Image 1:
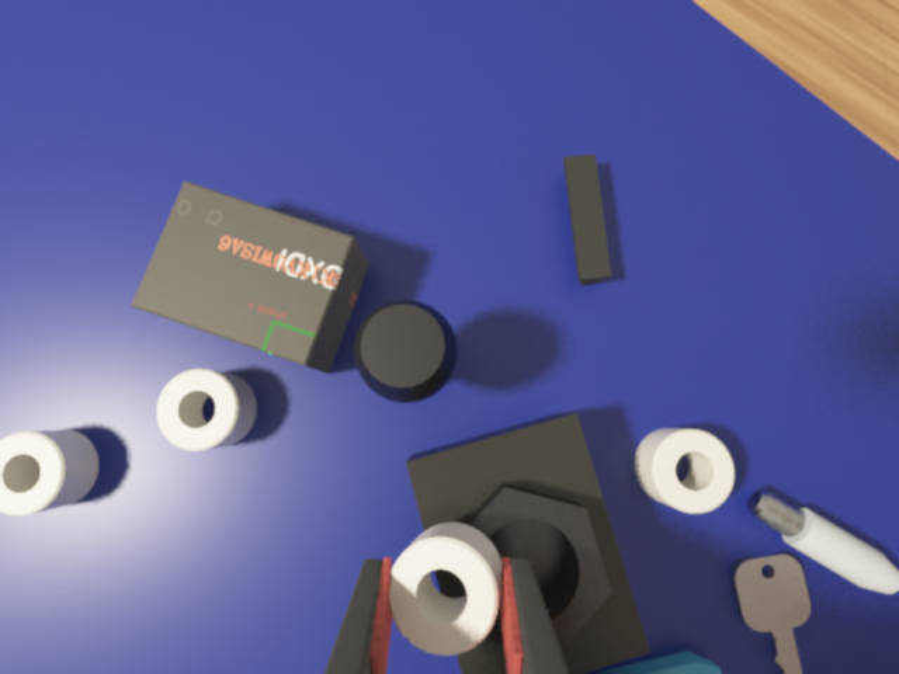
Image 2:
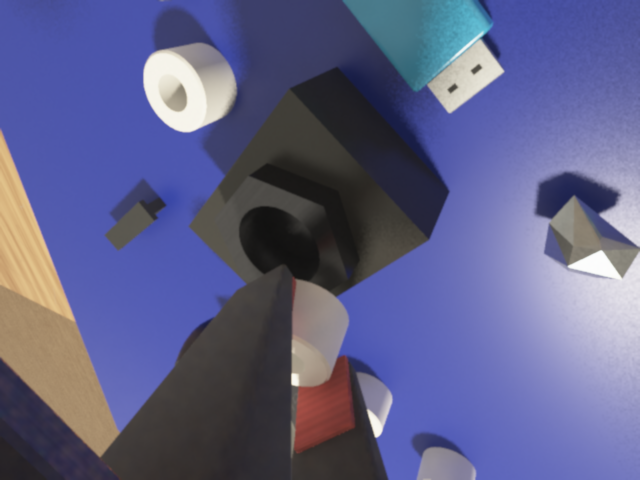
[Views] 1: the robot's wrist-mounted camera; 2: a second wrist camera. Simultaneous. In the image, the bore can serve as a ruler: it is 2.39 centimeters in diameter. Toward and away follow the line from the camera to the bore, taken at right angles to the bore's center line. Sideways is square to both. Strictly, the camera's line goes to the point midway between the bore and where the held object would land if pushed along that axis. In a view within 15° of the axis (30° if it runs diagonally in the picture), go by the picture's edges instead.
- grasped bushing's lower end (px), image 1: [453, 574]
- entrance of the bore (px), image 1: [529, 570]
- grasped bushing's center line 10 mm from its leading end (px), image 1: [446, 587]
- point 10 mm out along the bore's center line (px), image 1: [536, 583]
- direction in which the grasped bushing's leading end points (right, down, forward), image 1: [0.17, 0.13, 0.98]
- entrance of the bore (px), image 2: [277, 247]
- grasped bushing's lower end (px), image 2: [306, 310]
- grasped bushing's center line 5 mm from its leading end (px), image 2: [300, 325]
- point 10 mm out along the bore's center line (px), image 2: [256, 269]
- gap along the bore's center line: 3 mm
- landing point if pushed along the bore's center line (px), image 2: [312, 301]
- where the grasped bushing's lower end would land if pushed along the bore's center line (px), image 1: [453, 569]
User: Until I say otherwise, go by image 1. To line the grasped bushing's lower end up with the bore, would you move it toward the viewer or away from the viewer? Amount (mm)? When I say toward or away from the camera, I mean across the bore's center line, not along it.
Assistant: away, 5 mm
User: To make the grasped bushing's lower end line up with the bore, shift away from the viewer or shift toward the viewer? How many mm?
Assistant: away, 5 mm
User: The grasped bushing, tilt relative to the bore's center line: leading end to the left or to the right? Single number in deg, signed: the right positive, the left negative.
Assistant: +10
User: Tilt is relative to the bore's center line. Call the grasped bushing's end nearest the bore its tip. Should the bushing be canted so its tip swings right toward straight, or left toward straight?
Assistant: Left
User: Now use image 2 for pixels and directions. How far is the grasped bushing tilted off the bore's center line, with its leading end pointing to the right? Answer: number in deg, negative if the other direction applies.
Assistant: -9
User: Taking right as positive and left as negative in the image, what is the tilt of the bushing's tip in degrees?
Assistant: -9°
